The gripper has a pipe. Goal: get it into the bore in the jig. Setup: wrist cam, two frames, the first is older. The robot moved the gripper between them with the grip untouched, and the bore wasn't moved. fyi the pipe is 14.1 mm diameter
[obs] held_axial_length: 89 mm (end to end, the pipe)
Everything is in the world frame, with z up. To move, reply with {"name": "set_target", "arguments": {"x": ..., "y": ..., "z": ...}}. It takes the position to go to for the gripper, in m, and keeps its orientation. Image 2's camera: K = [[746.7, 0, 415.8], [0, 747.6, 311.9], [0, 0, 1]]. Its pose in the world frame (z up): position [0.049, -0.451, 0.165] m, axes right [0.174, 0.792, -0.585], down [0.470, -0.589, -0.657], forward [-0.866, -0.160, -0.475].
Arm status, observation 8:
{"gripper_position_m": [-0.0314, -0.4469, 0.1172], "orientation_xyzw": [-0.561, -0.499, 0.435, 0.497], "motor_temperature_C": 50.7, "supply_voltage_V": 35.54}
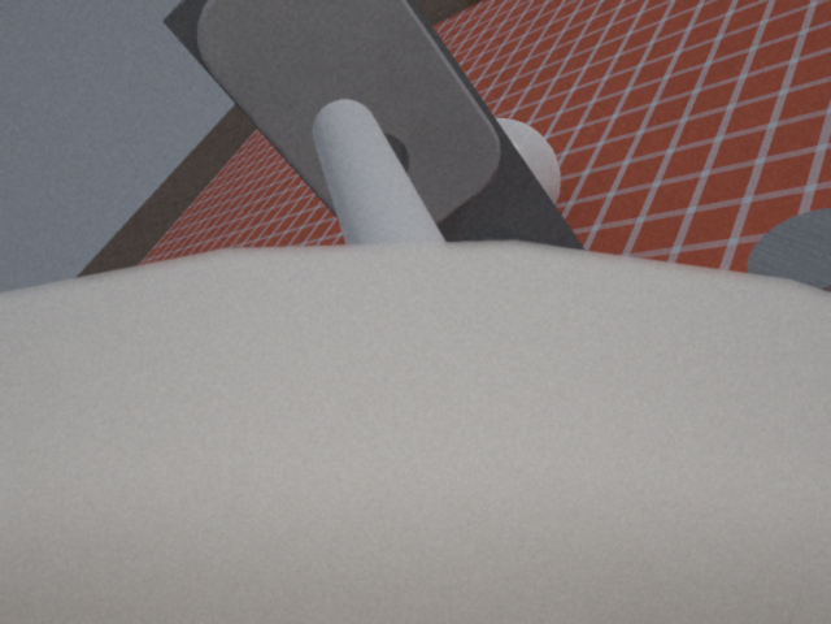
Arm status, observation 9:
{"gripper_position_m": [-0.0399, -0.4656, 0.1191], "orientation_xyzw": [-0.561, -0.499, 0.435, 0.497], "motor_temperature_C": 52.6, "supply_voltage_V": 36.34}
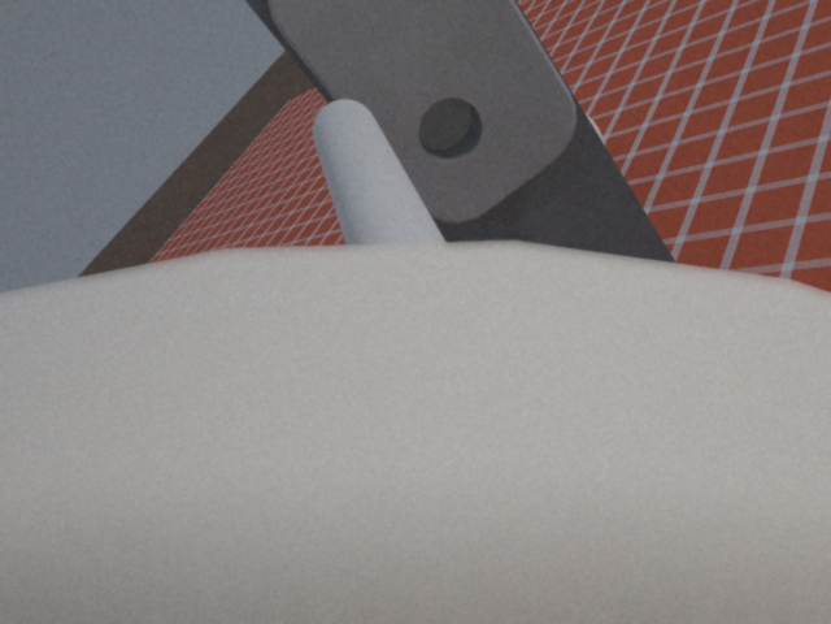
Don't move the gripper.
{"name": "set_target", "arguments": {"x": -0.0399, "y": -0.4656, "z": 0.1191}}
